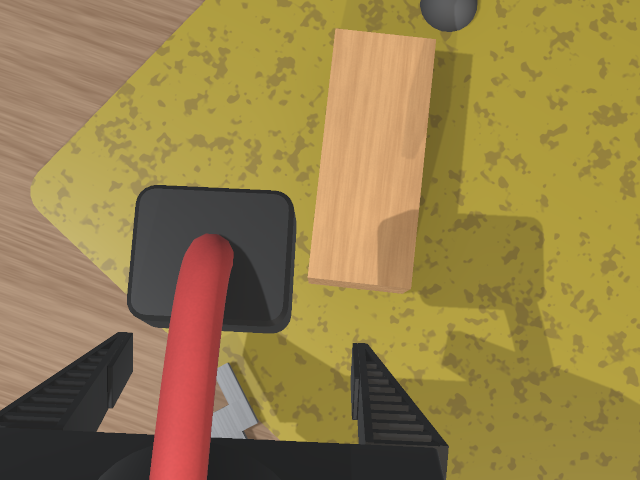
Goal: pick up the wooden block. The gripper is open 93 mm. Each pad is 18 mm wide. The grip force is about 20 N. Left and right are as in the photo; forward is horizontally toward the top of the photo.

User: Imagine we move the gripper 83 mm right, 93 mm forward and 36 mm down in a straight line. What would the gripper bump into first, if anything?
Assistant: Nothing
